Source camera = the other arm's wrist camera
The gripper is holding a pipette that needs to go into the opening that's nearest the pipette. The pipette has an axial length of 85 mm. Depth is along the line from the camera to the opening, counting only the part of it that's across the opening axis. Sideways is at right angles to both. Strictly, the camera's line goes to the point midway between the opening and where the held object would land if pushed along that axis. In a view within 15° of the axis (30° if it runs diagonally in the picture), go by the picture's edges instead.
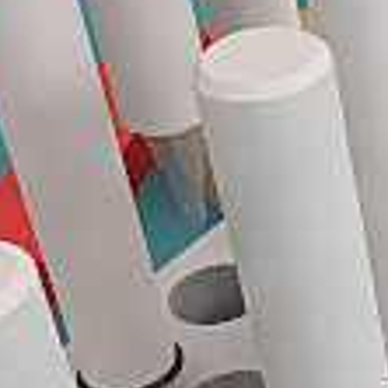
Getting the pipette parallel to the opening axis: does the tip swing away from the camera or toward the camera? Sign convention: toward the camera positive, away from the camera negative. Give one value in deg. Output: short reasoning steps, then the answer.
Tip at (198, 225)
30 mm back along its center line: (147, 33)
If it were straight, that would be at (148, 28)
The difference has a component of 4.0 px toward the camera
At about 3.73 px/mm, that's 4.0 / 3.73 = 1.1 mm
Its tail end leans asin(1.1 / 30) = 2° that way, so its tip points away from the camera
Answer: 2
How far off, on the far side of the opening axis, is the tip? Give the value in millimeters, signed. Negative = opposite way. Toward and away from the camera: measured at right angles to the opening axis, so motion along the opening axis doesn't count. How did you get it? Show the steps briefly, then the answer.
Tip at (198, 225), opening at (218, 293)
Gap along the axis ≈ 8.8 mm
Pushed straight in, it lands at (211, 277)
Its miss has a component of 17.3 px away from the camera
Scale that way ≈ 4.27 px/mm
Offset = 17.3 / 4.27 = 4.1 mm
Answer: 4.1
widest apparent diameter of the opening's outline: 102 px
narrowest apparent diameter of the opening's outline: 58 px
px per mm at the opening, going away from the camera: 4.3
